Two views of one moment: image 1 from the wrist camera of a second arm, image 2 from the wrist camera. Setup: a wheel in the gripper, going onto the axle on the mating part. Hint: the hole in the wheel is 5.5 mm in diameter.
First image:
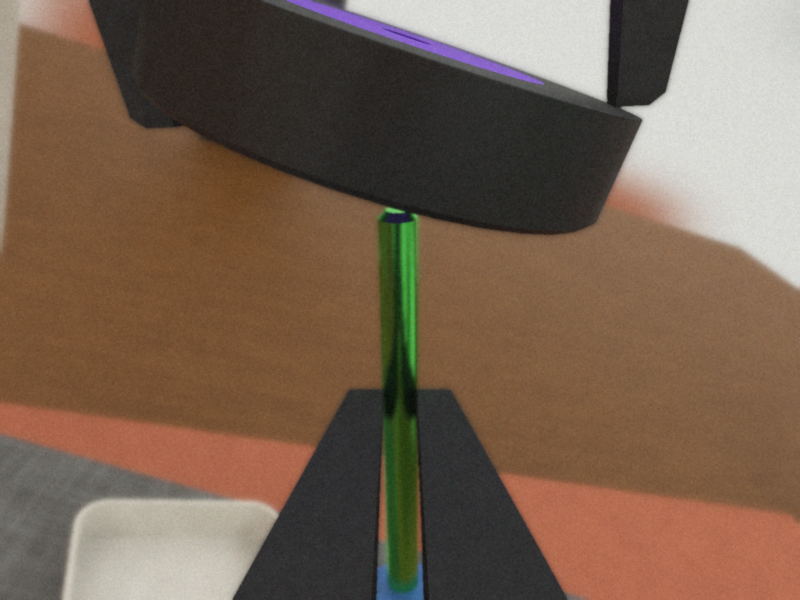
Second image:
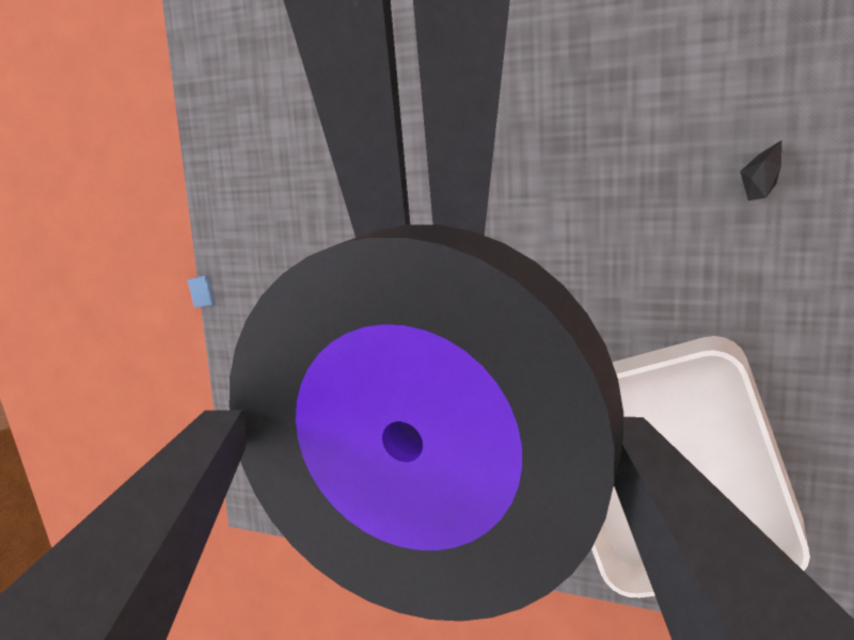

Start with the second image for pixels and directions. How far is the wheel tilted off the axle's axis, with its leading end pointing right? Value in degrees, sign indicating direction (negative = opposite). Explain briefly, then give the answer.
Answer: Leading end at (433, 407)
10 mm back along its center line: (405, 438)
If it were straight, that would be at (430, 439)
The difference has a component of 24.7 px left
At about 8.05 px/mm, that's 24.7 / 8.05 = 3.1 mm
Its tail end leans asin(3.1 / 10) = 18° that way, so its leading end points right
Answer: +18
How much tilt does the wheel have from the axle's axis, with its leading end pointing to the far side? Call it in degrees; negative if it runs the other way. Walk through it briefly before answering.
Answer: Leading end at (433, 407)
10 mm back along its center line: (405, 438)
If it were straight, that would be at (430, 439)
The difference has a component of 3.2 px to the far side
At about 7.36 px/mm, that's 3.2 / 7.36 = 0.4 mm
Its tail end leans asin(0.4 / 10) = 2° that way, so its leading end points to the near side
Answer: -2
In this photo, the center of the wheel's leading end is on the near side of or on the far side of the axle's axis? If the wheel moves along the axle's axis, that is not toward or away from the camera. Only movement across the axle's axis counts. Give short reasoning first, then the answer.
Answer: The second image: leading end at (433, 407), axle at (426, 431)
The first image: leading end at (376, 140), axle at (397, 209)
Let g be the gap along the axis, d the offset away from the second image's camera, and s the offset to the right in the second image
s ≈ 0.6 mm
In the second image it looks -3.3 mm out along the axis: 0.42 g + 0.91 d - 0.01 s = -3.3
In the first image it looks 7.6 mm out along the axis: 0.96 g + 0.27 d + 0.05 s = 7.6
Solving: g = 10.2 mm, d = -8.3 mm
Answer: near side
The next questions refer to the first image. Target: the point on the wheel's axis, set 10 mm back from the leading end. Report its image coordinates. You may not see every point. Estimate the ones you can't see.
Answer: (403, 47)
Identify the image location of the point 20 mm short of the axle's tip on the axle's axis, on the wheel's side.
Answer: (395, 42)
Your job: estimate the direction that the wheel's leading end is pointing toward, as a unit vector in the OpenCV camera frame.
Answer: [-0.30, 0.87, 0.39]
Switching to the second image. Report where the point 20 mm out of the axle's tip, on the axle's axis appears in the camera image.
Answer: (419, 498)
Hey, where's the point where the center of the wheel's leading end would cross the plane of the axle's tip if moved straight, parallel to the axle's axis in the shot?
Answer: (436, 381)
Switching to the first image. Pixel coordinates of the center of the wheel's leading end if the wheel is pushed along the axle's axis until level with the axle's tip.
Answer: (379, 228)
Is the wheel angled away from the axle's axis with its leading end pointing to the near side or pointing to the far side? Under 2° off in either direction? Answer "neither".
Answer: neither
